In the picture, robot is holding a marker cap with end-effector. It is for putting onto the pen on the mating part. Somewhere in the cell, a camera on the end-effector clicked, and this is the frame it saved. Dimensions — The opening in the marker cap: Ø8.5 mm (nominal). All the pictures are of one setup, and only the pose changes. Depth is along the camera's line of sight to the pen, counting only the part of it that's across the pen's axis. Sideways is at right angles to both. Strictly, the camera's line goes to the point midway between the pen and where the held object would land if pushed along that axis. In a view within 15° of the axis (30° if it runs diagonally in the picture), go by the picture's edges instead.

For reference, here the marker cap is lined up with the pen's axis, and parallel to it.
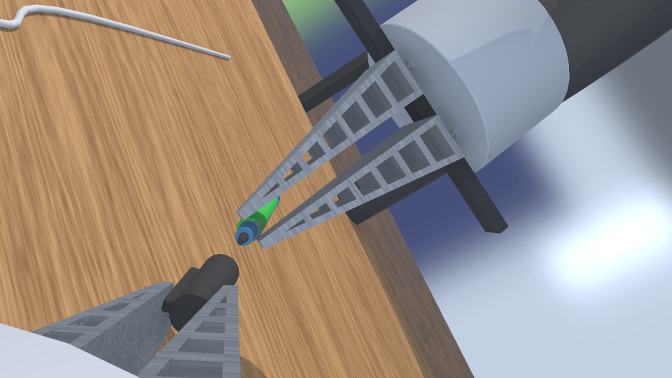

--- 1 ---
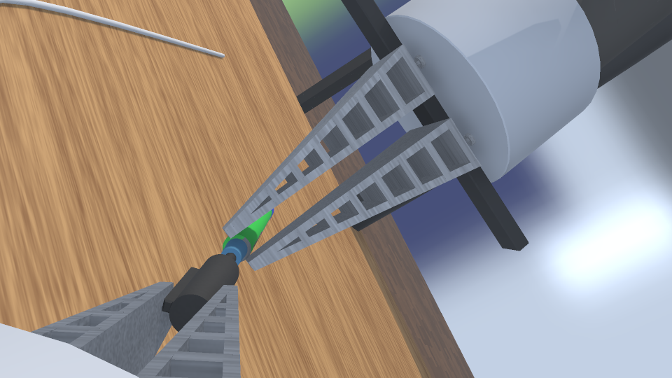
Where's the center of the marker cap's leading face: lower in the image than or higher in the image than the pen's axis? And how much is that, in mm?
0.0 mm

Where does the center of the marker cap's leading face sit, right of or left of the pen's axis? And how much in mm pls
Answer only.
left, 0.2 mm
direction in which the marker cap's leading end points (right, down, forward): [0.02, -0.18, 0.98]

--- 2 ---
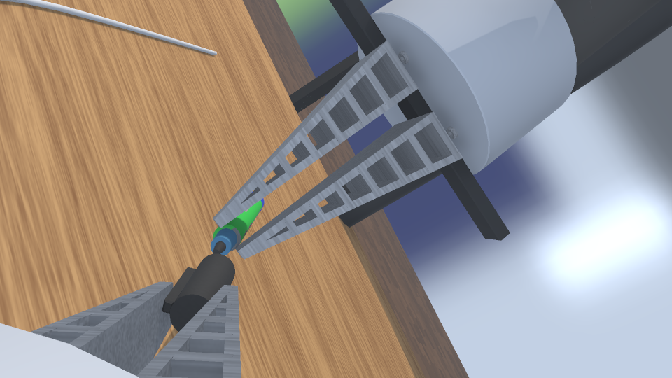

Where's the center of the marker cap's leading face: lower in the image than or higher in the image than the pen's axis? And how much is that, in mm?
lower, 1.7 mm

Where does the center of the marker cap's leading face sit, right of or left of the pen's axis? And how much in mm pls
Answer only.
right, 3.0 mm
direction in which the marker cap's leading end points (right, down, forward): [-0.03, -0.19, 0.98]

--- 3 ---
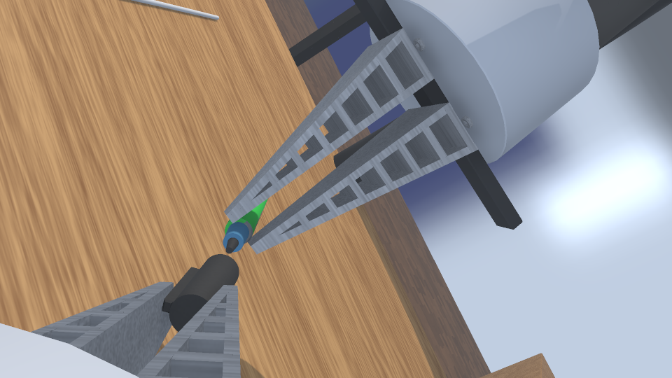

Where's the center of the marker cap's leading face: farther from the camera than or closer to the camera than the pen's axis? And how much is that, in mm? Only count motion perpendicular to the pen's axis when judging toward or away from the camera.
farther, 1.7 mm
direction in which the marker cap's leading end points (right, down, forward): [0.02, -0.18, 0.98]

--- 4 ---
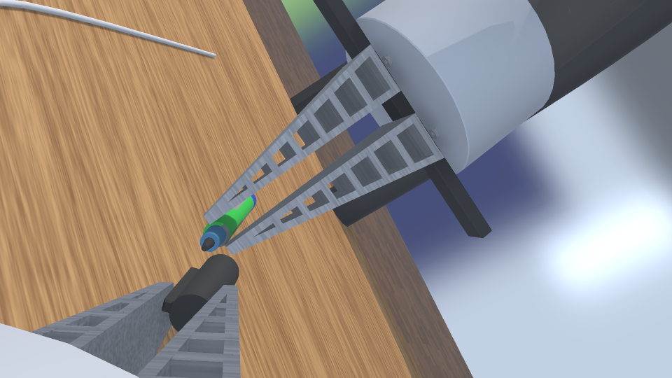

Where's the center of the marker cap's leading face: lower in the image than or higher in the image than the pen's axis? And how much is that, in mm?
lower, 1.1 mm

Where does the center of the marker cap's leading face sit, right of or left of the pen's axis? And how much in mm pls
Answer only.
right, 10.4 mm
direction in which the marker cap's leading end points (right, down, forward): [0.02, -0.18, 0.98]

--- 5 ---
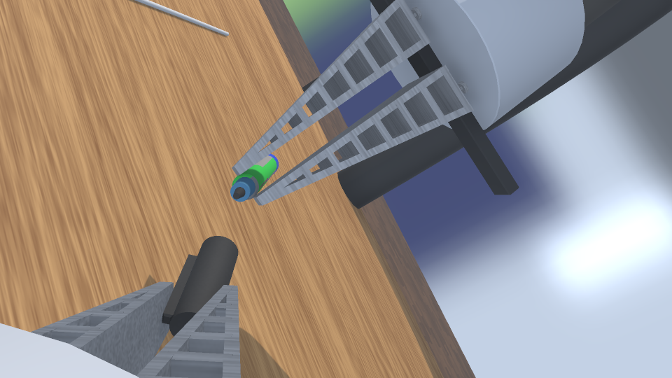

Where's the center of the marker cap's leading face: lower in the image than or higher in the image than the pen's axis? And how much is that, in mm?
lower, 11.9 mm

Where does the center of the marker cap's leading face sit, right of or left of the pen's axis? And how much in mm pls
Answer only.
left, 0.5 mm
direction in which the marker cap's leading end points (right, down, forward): [0.03, -0.49, 0.87]

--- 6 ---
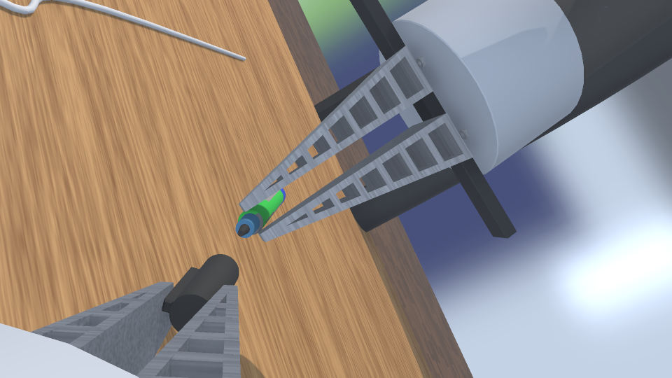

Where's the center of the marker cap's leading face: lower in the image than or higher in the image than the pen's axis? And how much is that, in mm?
lower, 4.7 mm

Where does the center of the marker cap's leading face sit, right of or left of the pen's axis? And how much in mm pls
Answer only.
right, 0.3 mm
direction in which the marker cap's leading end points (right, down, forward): [0.02, -0.18, 0.98]

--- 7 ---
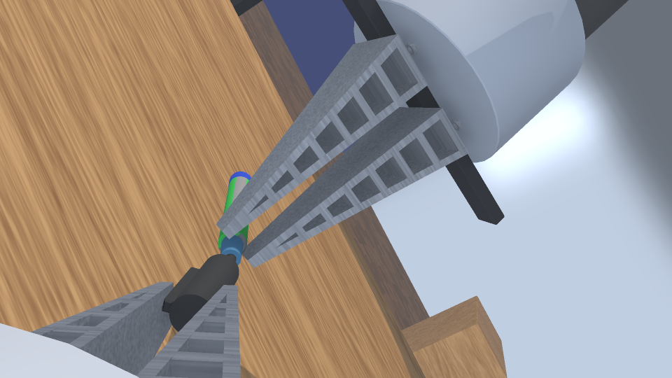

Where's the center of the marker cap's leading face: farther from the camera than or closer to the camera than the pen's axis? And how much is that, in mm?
closer, 2.6 mm

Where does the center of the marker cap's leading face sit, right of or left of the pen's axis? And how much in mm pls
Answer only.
left, 2.3 mm
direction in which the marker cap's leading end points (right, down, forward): [0.02, -0.18, 0.98]
